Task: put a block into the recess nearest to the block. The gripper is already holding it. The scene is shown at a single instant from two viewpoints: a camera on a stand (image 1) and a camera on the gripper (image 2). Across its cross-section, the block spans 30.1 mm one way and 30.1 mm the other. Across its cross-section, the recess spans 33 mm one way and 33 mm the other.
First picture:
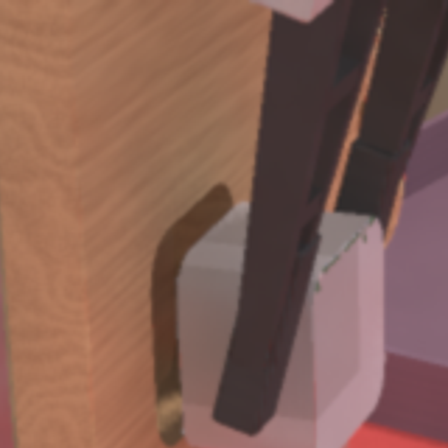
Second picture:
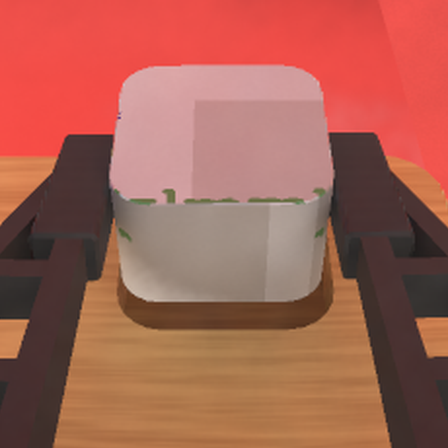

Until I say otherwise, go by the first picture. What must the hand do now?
It's lined up and straight, so guide it straight in.
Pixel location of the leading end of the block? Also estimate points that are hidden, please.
(217, 323)
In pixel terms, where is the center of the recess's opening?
(196, 314)
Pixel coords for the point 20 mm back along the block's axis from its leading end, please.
(346, 340)
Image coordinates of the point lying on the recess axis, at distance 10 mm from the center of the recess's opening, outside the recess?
(260, 322)
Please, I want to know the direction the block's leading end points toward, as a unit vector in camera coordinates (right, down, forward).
[-0.95, -0.16, 0.27]
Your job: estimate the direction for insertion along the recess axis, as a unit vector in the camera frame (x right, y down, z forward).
[-0.95, -0.16, 0.27]
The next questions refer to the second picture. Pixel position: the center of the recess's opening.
(225, 246)
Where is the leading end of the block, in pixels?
(221, 227)
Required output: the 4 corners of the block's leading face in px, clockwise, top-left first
(133, 162), (309, 162), (324, 302), (118, 302)
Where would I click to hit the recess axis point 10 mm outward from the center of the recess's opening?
(225, 202)
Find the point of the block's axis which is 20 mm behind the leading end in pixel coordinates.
(221, 130)
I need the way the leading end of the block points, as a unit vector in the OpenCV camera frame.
[0.02, 0.75, 0.66]
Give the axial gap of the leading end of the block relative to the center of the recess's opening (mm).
3 mm
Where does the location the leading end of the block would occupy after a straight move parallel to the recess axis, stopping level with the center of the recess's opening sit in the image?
(221, 240)
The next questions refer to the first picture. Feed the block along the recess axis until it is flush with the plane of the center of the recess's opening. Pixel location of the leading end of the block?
(198, 321)
